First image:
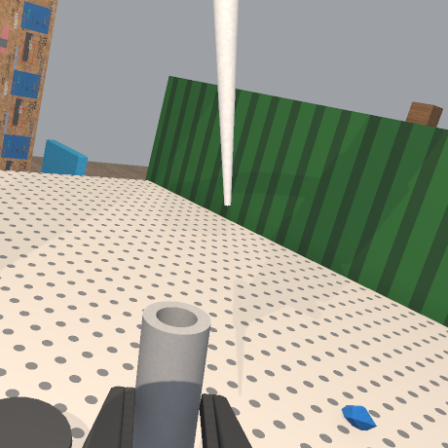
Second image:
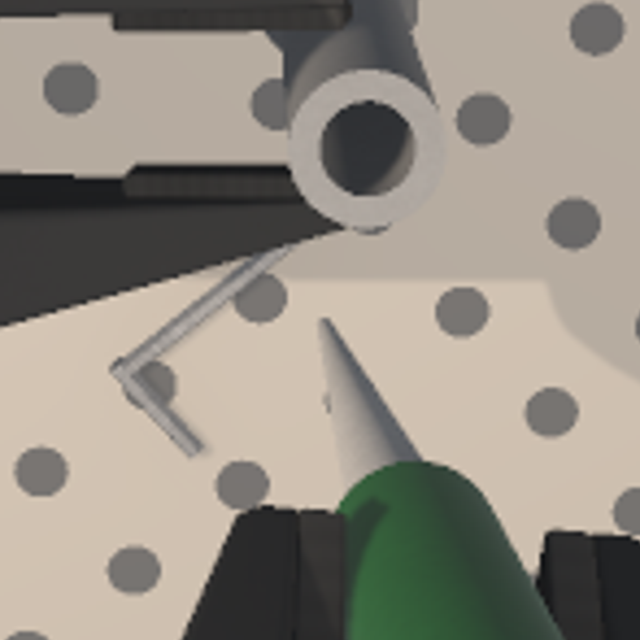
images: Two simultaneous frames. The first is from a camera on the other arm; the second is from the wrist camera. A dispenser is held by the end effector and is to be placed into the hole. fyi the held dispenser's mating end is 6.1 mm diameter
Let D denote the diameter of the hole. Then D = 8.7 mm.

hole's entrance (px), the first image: (176, 316)
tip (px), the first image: (227, 205)
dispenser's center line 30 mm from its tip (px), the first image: (226, 36)
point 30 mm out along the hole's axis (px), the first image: (193, 177)
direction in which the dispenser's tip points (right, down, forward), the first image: [0.04, 0.98, 0.18]
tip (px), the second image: (324, 325)
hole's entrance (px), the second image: (367, 148)
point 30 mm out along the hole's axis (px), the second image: (388, 254)
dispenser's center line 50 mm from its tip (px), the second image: (401, 522)
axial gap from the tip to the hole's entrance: 26.3 mm
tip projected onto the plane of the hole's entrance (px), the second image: (314, 222)
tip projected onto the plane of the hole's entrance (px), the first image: (210, 331)
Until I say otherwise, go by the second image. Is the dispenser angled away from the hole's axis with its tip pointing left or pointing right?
left
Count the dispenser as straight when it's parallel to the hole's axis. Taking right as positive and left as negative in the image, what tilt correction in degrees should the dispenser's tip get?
4.0°
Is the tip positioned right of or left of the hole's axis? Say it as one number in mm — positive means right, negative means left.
-5.7
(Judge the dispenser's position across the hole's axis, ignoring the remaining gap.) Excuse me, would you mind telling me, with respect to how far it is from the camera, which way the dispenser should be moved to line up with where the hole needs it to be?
Nearer the camera
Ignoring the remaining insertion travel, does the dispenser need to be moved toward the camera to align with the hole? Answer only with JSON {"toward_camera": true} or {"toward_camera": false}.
{"toward_camera": true}
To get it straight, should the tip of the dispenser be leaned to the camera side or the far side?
Lean it 7.2° to the camera side.
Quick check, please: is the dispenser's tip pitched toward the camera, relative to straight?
No
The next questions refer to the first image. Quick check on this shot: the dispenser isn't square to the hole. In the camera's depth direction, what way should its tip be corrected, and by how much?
Away from the camera, 2.2°
